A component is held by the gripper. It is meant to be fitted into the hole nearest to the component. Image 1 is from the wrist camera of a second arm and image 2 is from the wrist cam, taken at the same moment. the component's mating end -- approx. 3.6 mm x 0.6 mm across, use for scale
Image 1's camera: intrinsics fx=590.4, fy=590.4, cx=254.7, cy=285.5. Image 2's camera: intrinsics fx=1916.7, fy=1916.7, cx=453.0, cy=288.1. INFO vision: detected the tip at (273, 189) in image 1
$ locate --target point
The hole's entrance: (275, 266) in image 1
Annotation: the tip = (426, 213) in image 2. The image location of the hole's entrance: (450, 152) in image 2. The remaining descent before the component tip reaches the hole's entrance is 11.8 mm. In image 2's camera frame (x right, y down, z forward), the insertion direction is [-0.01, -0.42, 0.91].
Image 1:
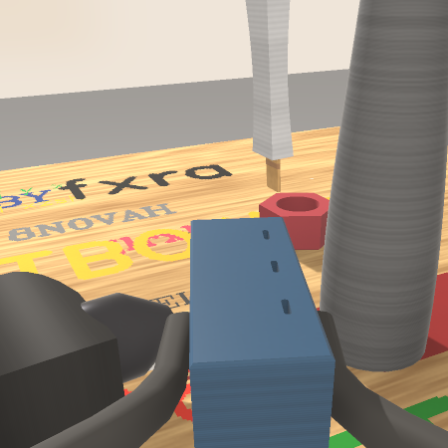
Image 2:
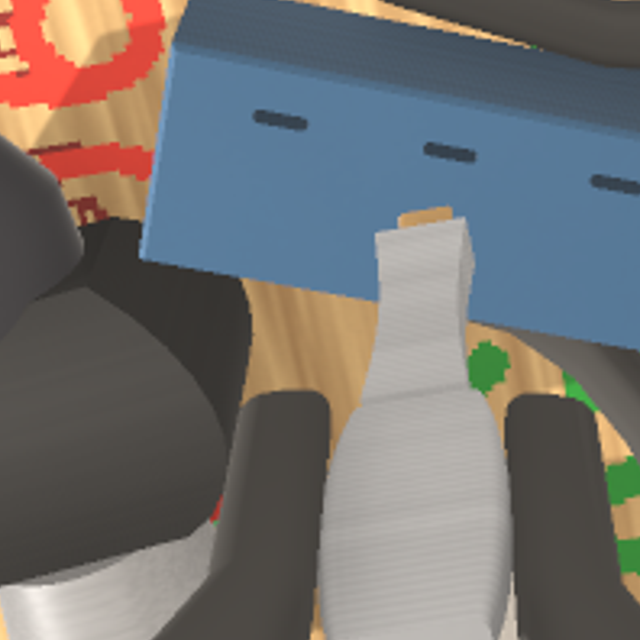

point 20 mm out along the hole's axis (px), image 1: (277, 136)
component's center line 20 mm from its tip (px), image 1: (268, 43)
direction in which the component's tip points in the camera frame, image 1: [0.05, 0.88, 0.47]
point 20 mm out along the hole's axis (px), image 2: (452, 266)
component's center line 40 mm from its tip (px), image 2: (414, 566)
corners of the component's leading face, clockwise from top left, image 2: (399, 214), (451, 205), (452, 212), (401, 221)
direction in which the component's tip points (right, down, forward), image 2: [0.00, -0.46, 0.89]
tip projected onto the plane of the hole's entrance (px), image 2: (426, 150)
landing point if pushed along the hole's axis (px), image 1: (272, 261)
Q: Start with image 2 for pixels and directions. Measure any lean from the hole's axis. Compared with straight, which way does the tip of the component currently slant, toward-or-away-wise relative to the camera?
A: Toward the camera
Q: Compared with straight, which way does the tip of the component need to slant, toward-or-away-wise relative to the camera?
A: Away from the camera
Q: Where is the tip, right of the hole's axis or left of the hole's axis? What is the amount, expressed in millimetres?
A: left, 2 mm
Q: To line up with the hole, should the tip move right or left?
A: right
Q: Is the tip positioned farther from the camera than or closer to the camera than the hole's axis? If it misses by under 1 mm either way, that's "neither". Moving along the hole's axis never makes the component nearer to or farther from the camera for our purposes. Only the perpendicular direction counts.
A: neither
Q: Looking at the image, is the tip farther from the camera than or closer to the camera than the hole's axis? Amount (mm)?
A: 0 mm
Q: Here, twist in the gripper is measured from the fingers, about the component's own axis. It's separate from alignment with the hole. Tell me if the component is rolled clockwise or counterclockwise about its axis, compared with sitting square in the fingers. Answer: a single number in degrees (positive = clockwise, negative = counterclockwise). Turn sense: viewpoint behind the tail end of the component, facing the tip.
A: -12
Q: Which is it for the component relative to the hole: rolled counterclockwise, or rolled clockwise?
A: counterclockwise
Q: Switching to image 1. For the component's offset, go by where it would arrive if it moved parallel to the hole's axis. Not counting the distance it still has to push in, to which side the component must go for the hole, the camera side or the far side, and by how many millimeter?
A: To the camera side, 2 mm.
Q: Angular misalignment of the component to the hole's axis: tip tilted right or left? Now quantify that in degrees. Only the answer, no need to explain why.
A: right, 3°
